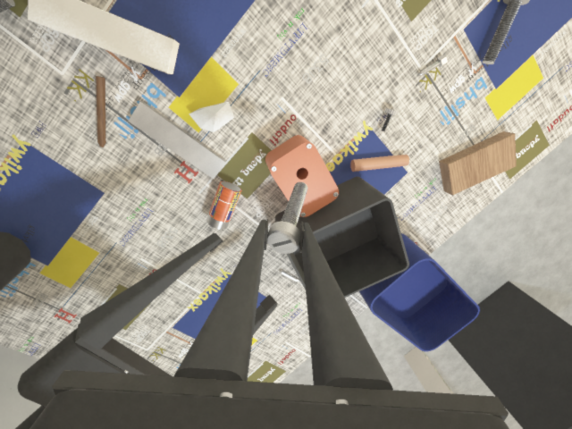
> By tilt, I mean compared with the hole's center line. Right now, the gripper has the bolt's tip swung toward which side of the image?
Right

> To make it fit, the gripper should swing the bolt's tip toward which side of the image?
Left

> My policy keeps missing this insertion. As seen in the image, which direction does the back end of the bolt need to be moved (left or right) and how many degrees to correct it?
Right, 23 degrees

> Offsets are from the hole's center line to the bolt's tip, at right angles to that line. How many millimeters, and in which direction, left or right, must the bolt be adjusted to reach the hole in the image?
13.9 mm, right

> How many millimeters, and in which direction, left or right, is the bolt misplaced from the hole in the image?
13.9 mm, left

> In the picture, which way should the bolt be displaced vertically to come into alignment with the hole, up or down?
Down

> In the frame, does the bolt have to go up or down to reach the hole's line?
It has to go down in the frame.

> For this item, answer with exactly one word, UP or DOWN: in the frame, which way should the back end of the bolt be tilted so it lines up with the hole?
UP
